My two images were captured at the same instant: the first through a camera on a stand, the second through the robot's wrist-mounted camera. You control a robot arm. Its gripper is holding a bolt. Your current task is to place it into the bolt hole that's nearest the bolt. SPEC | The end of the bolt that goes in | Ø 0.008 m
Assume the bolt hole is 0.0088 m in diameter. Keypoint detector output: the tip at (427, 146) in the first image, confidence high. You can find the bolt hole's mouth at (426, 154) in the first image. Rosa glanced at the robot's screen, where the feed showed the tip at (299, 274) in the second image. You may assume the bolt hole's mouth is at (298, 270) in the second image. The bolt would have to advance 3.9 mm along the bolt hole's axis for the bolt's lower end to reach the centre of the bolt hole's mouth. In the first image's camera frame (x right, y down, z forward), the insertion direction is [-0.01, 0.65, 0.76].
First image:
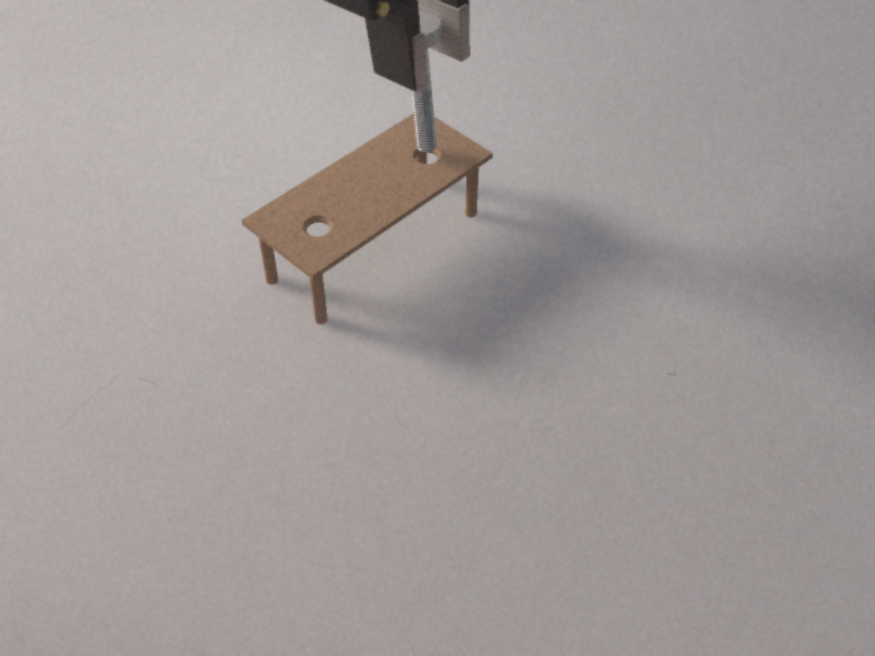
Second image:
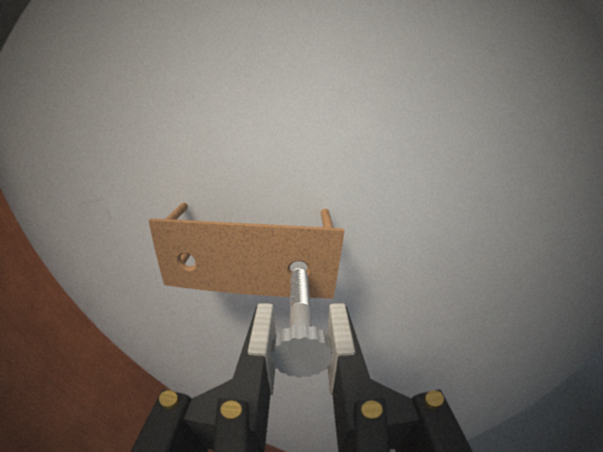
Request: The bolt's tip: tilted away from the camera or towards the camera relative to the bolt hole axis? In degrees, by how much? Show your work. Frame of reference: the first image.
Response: Tip at (427, 146)
20 mm back along its center line: (422, 103)
If it were straight, that would be at (427, 105)
The difference has a component of 3.0 px away from the camera
At about 1.62 px/mm, that's 3.0 / 1.62 = 1.9 mm
Its rear end leans asin(1.9 / 20) = 5° that way, so its tip points towards the camera
So: 5° towards

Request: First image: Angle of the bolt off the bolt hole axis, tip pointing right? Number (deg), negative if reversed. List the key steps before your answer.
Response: Tip at (427, 146)
20 mm back along its center line: (422, 103)
If it were straight, that would be at (427, 105)
The difference has a component of 4.2 px left
At about 2.61 px/mm, that's 4.2 / 2.61 = 1.6 mm
Its rear end leans asin(1.6 / 20) = 5° that way, so its tip points right
So: 5

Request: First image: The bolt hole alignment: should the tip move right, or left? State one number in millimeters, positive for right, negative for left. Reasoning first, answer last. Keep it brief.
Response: Tip at (427, 146), bolt hole at (426, 154)
Gap along the axis ≈ 3.9 mm
Pushed straight in, it lands at (427, 154)
Its miss has a component of 0.4 px right
Scale that way ≈ 2.5 px/mm
Offset = 0.4 / 2.5 = 0.2 mm
So: -0.2
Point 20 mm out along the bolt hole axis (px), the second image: (298, 297)
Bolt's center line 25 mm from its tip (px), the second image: (300, 306)
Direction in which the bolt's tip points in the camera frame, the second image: [-0.02, -0.32, 0.95]
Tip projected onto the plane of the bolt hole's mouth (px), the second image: (299, 269)
